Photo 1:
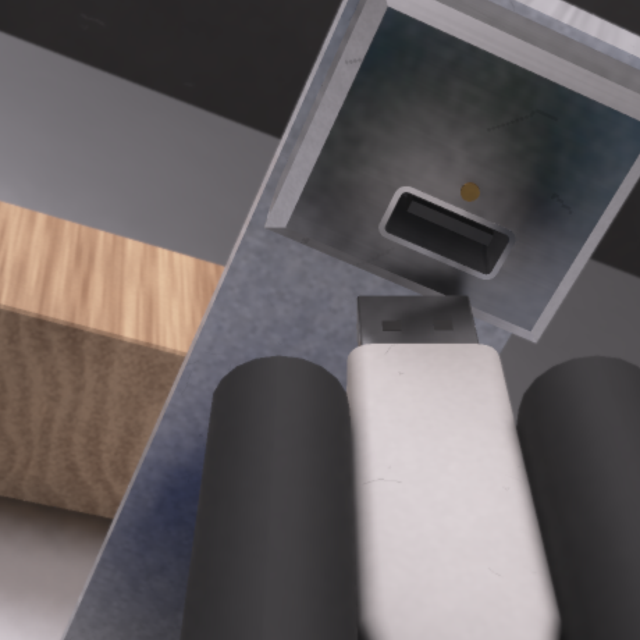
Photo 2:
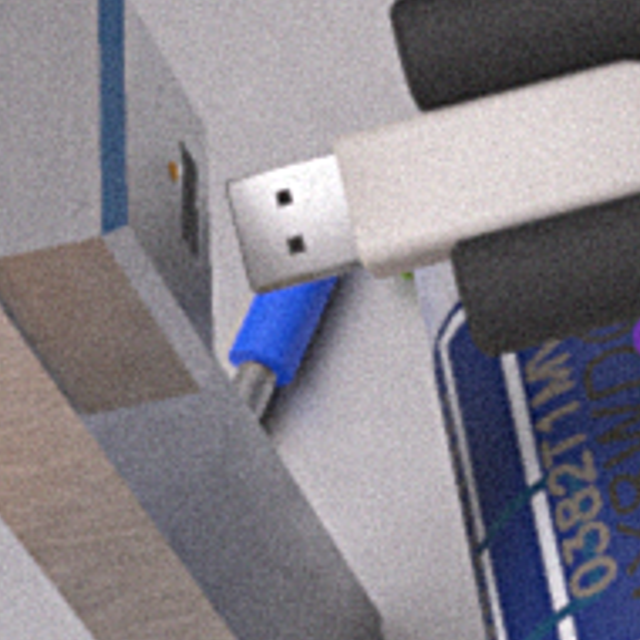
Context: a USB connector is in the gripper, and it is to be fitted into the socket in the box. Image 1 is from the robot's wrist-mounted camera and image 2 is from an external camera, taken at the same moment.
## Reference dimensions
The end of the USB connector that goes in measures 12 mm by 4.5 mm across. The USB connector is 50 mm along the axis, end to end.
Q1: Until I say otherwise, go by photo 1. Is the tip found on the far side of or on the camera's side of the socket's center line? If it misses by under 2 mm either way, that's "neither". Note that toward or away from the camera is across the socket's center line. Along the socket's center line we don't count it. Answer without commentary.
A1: Far side

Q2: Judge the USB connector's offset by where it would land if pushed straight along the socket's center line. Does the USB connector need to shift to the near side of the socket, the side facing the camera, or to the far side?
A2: near

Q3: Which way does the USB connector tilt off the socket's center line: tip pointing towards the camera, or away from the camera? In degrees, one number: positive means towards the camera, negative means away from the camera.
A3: 6.3

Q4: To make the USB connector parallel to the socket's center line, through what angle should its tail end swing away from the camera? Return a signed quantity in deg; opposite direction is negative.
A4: -6.3

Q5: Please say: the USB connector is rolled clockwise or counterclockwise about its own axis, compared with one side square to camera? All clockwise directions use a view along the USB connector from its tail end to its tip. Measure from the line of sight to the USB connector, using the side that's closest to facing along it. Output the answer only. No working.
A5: Clockwise

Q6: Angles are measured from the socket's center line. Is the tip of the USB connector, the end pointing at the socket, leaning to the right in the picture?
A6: No

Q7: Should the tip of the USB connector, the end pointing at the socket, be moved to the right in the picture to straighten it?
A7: Yes

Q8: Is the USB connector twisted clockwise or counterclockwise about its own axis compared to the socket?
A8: Counterclockwise

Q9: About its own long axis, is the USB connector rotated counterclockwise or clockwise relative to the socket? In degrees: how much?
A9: Counterclockwise, 23.2°
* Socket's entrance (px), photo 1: x=446, y=233
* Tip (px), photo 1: x=412, y=311
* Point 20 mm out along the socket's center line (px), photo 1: x=452, y=326
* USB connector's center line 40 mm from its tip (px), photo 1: x=451, y=612
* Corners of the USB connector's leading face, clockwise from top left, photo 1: x=357, y=294, x=469, y=294, x=466, y=328, x=356, y=328
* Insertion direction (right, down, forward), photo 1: [0.08, -0.44, 0.90]
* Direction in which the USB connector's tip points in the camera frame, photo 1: [0.00, -0.53, 0.85]
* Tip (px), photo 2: x=240, y=239
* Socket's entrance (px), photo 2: x=189, y=200
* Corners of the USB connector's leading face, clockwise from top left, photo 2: x=223, y=181, x=231, y=190, x=257, y=297, x=250, y=289
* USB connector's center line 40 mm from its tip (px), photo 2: x=609, y=141
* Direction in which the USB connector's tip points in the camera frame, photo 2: [-0.96, 0.26, -0.11]
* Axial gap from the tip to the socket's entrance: 2.6 mm
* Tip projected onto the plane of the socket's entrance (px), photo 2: x=216, y=244
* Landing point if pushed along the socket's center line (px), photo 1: x=412, y=300
